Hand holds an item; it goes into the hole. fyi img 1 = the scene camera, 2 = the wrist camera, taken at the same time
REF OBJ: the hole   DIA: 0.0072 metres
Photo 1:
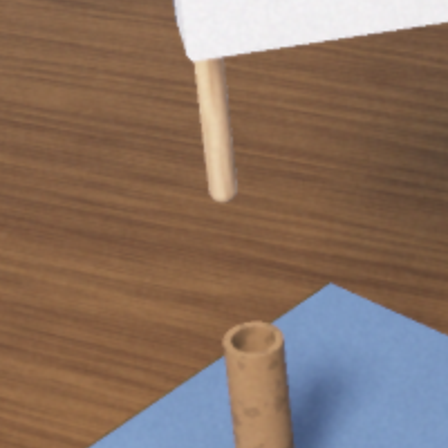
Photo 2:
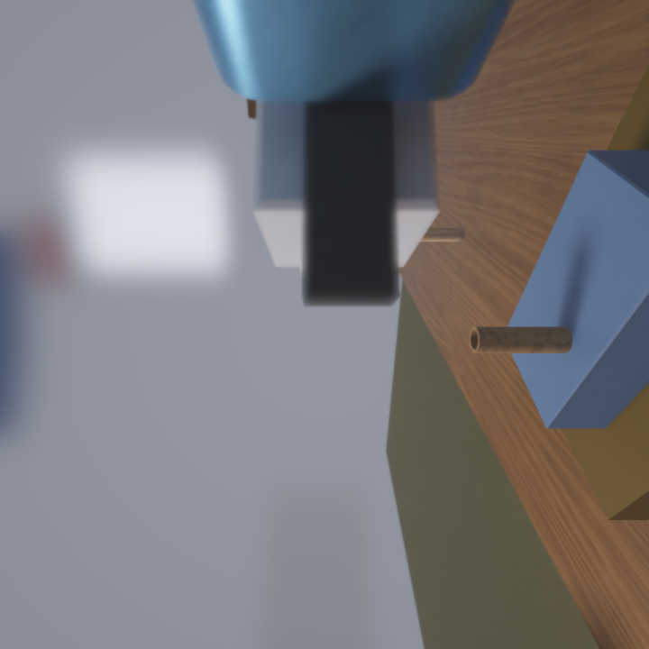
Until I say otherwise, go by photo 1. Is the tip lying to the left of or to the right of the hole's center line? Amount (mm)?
left, 2.3 mm

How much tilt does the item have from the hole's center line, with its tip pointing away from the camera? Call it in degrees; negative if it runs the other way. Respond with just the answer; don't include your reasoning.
0.0

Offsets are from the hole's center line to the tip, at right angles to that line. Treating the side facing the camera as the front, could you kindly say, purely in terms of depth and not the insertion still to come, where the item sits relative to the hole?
Behind it

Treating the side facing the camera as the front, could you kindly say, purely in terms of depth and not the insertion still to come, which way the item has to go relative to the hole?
Toward the front
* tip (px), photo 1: (224, 200)
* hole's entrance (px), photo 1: (253, 339)
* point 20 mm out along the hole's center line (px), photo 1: (242, 235)
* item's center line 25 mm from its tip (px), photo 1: (210, 78)
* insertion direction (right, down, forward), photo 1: [0.10, 0.87, 0.48]
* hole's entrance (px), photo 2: (474, 339)
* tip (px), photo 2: (464, 234)
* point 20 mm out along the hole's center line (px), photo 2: (420, 339)
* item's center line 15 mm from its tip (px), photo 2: (425, 234)
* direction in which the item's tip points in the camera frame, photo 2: [1.00, 0.00, 0.00]
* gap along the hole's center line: 1.9 mm
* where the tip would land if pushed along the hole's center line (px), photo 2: (469, 234)
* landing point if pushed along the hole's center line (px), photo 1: (225, 209)
